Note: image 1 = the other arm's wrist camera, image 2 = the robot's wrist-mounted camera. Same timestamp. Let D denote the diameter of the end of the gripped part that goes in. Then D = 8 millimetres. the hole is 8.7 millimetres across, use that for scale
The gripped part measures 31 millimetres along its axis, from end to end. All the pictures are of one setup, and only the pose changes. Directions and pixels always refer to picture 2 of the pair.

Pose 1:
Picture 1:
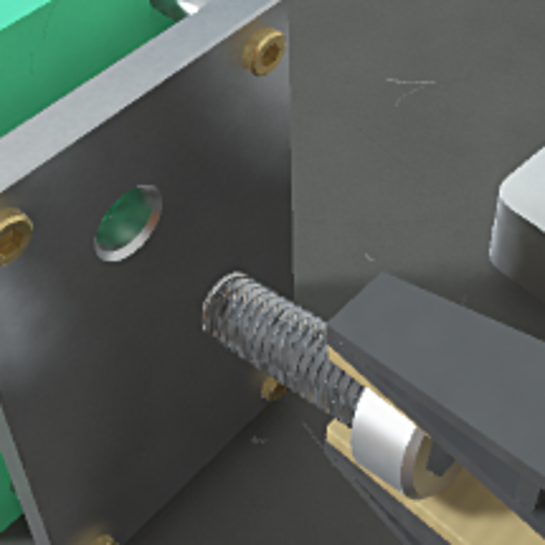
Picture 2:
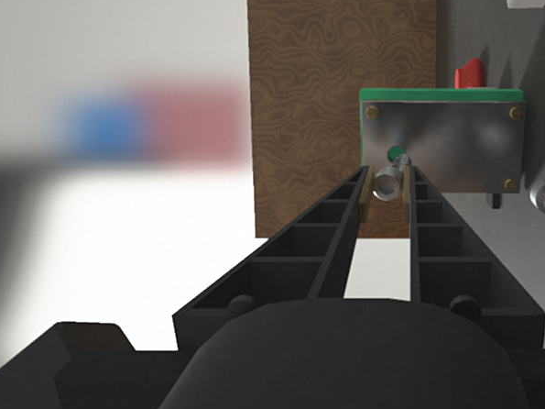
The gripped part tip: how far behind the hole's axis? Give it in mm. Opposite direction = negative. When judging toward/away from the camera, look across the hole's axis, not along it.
-1.6

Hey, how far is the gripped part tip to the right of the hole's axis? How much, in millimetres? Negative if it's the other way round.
3.7
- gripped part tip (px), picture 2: (403,161)

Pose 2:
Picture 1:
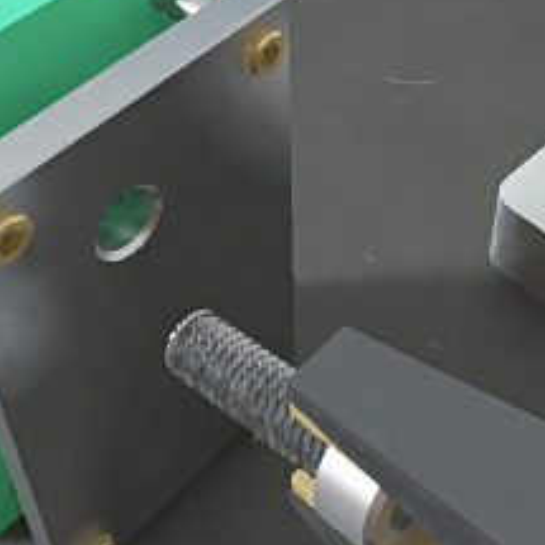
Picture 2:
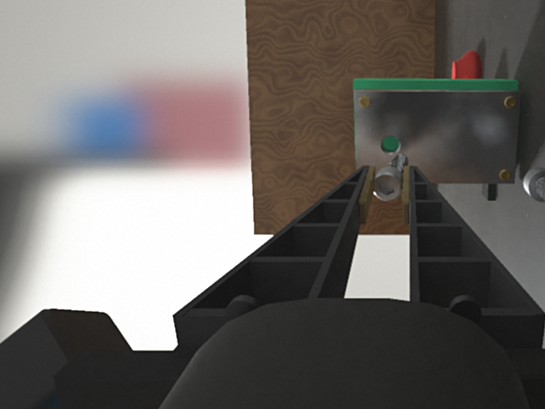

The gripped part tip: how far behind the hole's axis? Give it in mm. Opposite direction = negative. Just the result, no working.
3.2

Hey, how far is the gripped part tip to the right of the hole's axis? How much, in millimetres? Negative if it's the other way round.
5.9
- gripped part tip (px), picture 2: (400,161)

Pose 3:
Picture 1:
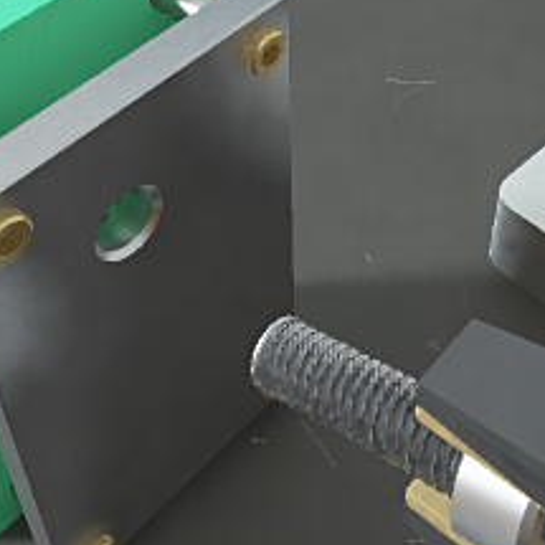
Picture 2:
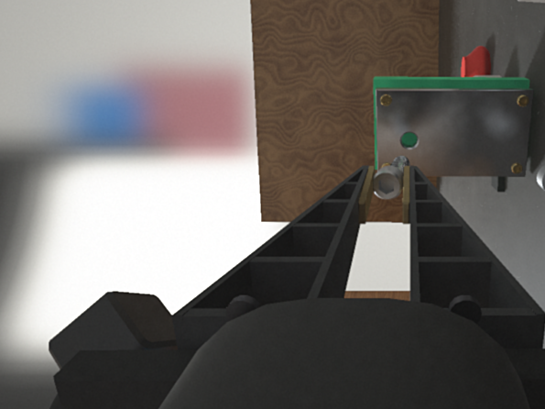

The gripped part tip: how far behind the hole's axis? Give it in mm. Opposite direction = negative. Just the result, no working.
3.0

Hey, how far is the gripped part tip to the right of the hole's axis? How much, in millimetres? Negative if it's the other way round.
-3.4
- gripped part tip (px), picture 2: (401,163)

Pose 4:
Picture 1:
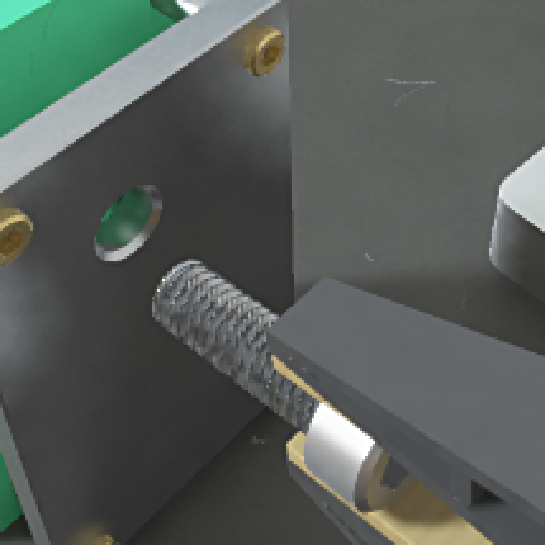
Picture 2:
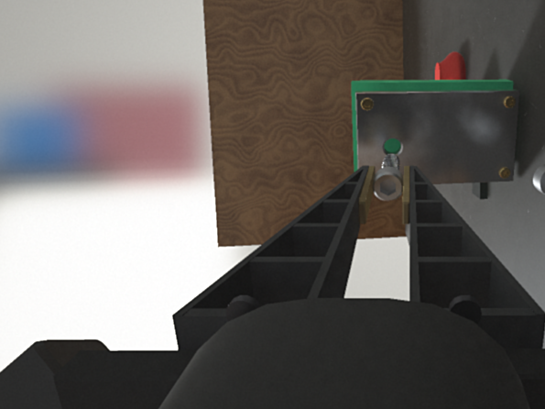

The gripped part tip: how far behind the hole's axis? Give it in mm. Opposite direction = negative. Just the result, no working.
3.0

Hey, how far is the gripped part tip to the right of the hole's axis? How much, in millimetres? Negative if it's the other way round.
-1.8
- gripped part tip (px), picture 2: (391,161)
